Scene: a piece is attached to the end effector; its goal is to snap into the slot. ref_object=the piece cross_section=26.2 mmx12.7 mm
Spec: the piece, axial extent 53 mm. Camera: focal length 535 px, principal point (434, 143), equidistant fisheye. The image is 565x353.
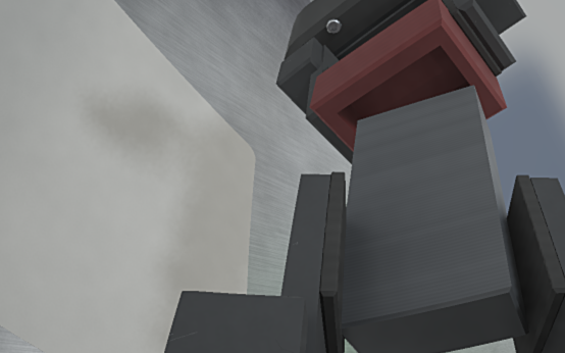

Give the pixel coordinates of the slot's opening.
(407, 104)

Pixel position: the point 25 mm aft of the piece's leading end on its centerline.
(427, 203)

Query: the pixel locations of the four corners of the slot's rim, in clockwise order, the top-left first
(336, 113), (440, 45), (478, 96), (378, 157)

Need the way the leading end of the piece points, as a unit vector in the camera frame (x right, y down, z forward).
[-0.04, -0.60, 0.80]

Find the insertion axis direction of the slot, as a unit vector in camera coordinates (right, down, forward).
[-0.07, -0.58, 0.81]

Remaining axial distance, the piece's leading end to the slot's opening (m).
0.012 m

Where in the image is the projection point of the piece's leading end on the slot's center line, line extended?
(409, 133)

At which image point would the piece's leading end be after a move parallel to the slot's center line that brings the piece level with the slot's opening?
(421, 96)

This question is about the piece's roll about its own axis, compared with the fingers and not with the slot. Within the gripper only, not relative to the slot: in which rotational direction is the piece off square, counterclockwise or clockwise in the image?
Counterclockwise

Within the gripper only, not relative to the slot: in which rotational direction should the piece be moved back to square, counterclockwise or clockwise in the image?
Clockwise

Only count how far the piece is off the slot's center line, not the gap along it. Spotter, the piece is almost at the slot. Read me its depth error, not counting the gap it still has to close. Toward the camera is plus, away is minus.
+2 mm

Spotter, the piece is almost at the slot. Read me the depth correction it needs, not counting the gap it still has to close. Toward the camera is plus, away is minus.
-2 mm

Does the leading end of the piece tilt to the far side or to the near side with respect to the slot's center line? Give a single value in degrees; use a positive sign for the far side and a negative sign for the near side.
-1.3

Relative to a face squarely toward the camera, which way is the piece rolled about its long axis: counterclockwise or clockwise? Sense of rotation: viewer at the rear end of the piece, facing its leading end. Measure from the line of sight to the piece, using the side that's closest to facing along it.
Counterclockwise

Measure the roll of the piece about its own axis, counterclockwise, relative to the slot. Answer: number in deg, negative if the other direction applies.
-15.6

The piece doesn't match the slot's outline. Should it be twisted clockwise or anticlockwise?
anticlockwise

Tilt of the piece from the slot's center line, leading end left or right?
Right

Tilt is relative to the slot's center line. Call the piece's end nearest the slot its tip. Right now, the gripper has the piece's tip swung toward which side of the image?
Right

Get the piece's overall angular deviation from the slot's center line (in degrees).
2.3
